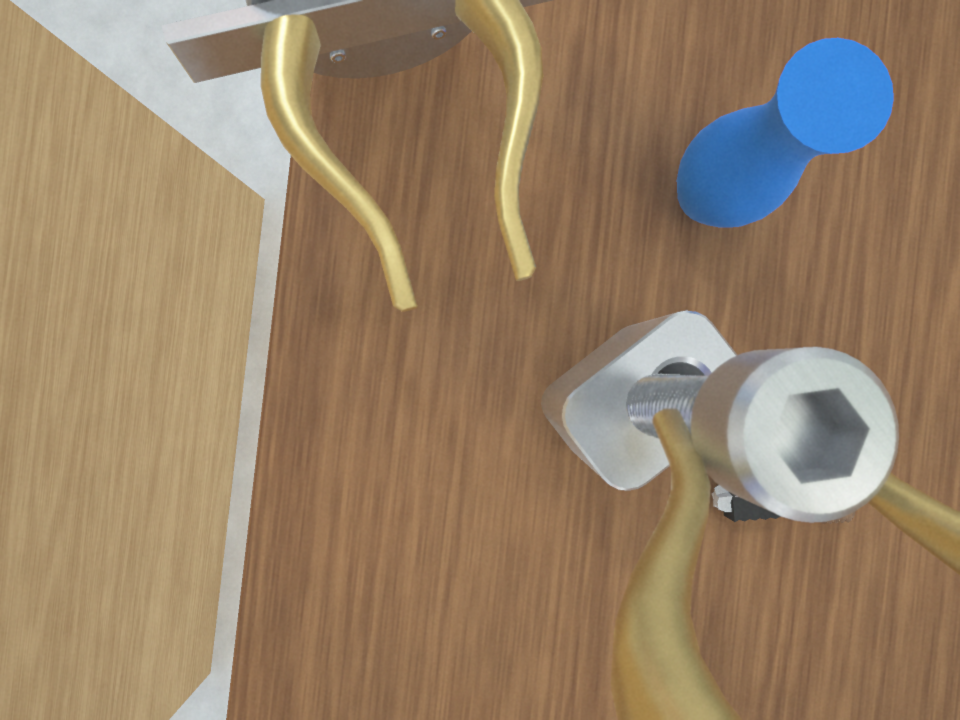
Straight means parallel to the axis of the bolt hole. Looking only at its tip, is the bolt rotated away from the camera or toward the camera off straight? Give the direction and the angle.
Toward the camera, 2°
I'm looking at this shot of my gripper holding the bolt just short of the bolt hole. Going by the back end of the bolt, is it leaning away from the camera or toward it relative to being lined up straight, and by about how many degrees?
Away from the camera, 2°
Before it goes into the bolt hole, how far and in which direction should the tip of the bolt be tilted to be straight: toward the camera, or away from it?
2° away from the camera
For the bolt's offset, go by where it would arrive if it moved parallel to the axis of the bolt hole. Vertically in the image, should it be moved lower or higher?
Higher
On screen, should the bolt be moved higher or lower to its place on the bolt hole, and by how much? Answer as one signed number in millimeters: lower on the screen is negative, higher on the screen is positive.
+6 mm
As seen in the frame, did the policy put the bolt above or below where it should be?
Below
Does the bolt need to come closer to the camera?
No.
